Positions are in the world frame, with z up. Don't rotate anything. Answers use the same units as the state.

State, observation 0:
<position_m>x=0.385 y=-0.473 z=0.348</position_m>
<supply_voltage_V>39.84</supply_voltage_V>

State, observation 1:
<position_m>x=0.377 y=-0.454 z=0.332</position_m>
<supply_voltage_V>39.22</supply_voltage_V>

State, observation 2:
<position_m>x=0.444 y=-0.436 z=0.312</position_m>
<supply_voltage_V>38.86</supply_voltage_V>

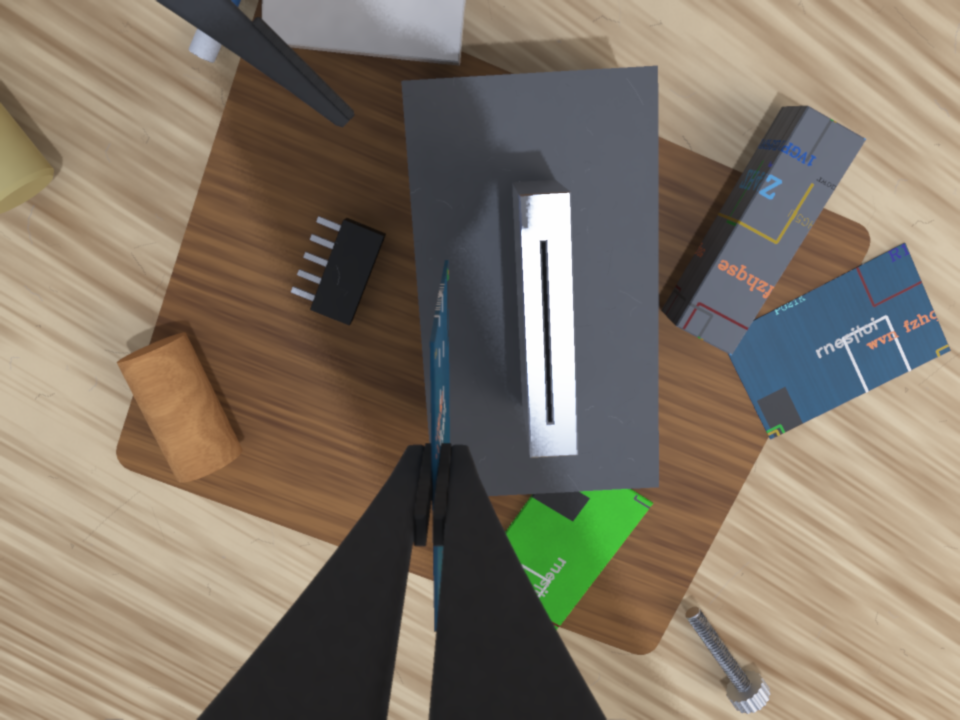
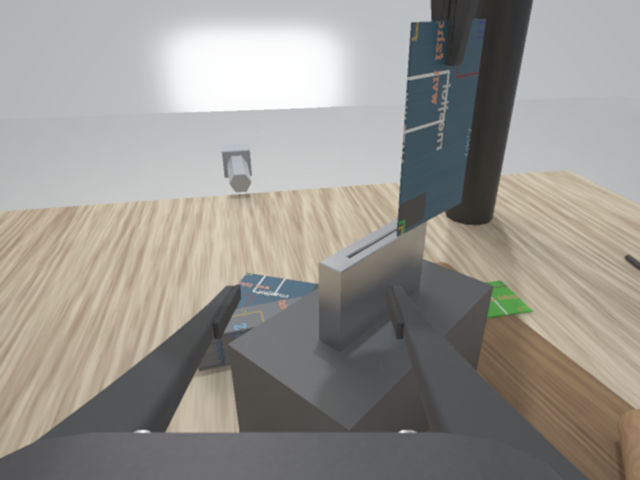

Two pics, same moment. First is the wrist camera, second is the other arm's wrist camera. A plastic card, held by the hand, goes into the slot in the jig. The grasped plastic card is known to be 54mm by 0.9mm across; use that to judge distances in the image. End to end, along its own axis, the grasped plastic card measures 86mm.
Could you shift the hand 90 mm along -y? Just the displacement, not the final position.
x=0.000 y=-0.090 z=0.000
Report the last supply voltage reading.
38.86 V
